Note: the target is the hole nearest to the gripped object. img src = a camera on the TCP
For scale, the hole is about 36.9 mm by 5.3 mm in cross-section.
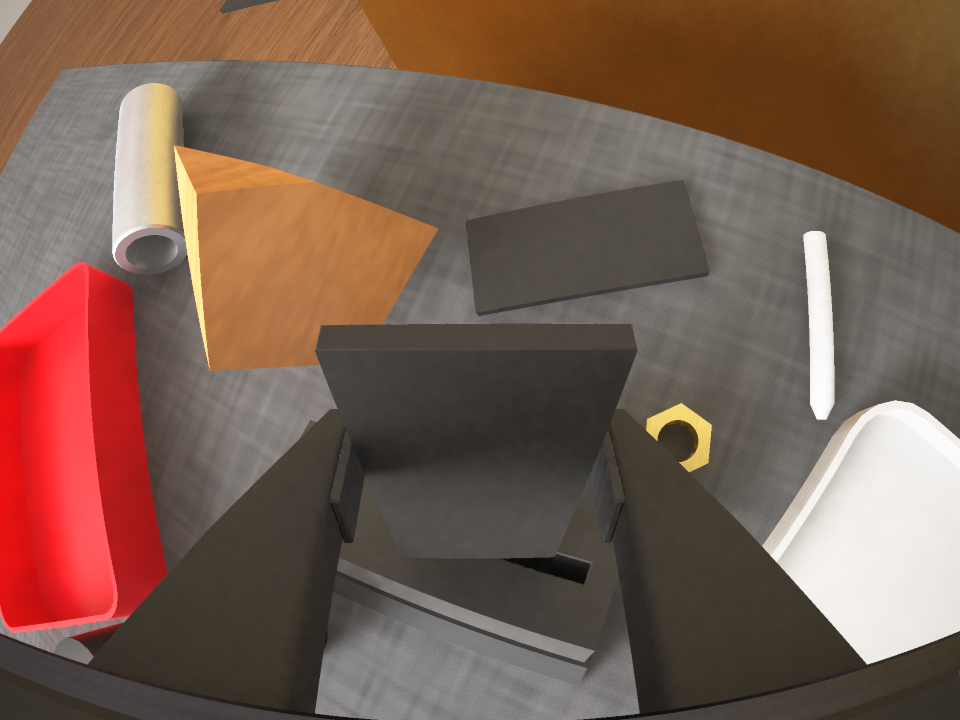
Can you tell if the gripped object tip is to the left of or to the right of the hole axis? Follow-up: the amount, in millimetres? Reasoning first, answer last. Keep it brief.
Leading end at [478, 551], hole at [513, 551]
Gap along the axis ≈ 3.1 mm
Pushed straight in, it lands at [479, 554]
Its miss has a component of 32.6 px left
Scale that way ≈ 4.21 px/mm
Offset = 32.6 / 4.21 = 7.7 mm
So: Left, 7.7 mm
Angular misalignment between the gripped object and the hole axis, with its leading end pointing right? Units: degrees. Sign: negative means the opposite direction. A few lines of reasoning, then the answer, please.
Leading end at [478, 551]
50 mm back along its center line: [477, 455]
If it were straight, that would be at [439, 460]
The difference has a component of 37.6 px right
At about 6.61 px/mm, that's 37.6 / 6.61 = 5.7 mm
Its rear end leans asin(5.7 / 50) = 7° that way, so its leading end points left
So: -7
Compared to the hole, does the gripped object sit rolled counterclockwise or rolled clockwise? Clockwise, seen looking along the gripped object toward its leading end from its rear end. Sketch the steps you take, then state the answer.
Across its leading end, its midline runs from [402, 550] to [553, 549]
Matched to the hole, that would run from [409, 524] to [550, 576]
So it's rolled about 22° counterclockwise
So: Counterclockwise
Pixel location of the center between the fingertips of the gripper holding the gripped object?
[477, 431]
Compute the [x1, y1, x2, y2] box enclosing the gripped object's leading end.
[402, 542, 554, 557]
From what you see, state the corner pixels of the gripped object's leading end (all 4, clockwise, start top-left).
[403, 542], [553, 542], [554, 557], [402, 557]
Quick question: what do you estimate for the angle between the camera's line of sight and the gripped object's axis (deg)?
17 degrees
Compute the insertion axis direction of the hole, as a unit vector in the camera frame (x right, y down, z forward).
[0.12, 0.58, 0.80]
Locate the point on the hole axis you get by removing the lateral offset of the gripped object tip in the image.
[512, 547]
